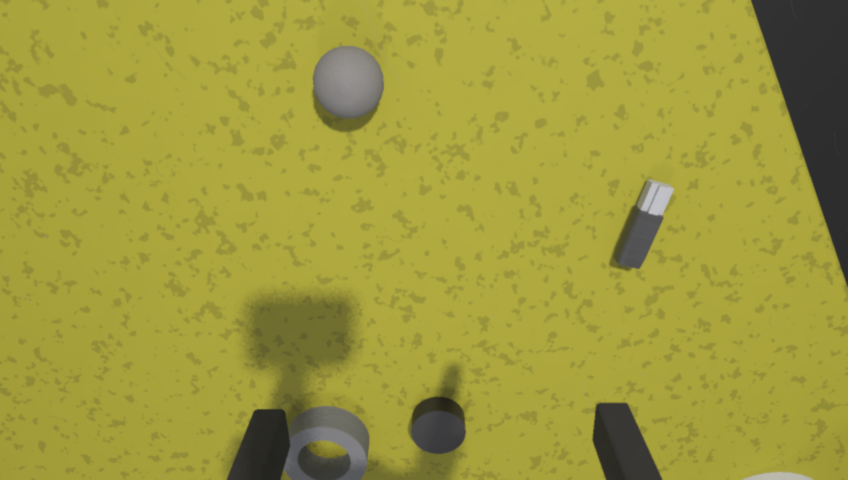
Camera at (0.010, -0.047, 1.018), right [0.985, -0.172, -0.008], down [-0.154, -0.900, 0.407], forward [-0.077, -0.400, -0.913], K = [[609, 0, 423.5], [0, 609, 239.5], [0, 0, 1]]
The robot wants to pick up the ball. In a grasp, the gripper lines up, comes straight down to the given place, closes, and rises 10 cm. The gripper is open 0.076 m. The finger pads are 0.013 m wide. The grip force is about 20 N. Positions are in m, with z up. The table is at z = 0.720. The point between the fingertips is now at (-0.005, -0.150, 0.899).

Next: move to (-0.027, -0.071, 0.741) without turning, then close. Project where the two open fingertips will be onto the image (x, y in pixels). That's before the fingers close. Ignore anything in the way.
(266, 47) and (440, 41)

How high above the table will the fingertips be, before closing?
0.021 m

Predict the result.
A finger catches its edge, and pushes it aside.

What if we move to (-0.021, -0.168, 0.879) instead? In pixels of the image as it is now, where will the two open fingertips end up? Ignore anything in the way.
(263, 438) and (523, 433)

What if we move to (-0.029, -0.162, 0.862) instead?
(248, 389) and (489, 384)
